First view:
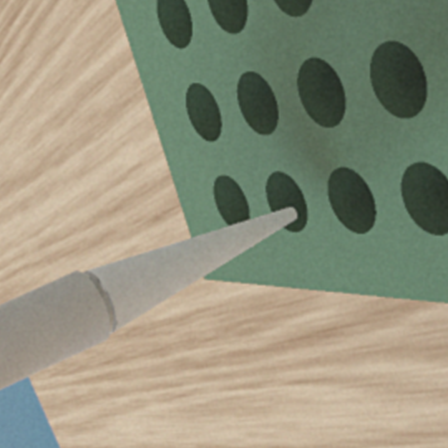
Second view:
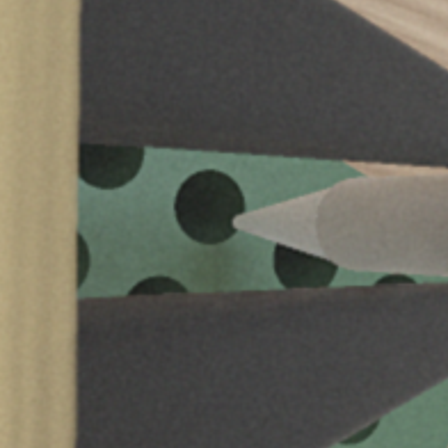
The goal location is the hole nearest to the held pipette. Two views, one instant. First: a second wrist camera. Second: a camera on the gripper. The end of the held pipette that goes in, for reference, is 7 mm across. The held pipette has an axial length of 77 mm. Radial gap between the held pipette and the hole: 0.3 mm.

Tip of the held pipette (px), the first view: [292, 213]
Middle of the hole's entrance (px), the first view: [351, 200]
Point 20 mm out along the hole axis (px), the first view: [193, 273]
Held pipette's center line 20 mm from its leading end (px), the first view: [132, 286]
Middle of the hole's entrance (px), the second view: [210, 207]
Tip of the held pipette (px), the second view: [239, 222]
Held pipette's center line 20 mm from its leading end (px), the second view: [330, 223]
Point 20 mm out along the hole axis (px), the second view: [294, 206]
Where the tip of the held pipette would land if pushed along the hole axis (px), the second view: [214, 222]
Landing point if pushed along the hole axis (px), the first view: [341, 190]
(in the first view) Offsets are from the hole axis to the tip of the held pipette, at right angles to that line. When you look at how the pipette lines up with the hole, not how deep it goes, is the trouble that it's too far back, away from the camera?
Yes
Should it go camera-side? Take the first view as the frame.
Yes.
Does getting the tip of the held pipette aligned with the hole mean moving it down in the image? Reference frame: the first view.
Yes
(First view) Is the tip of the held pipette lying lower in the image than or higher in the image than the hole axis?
Higher
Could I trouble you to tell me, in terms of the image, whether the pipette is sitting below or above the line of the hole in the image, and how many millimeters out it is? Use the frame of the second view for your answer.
Below, 2 mm
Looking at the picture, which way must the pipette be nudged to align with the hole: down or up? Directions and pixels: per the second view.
Up
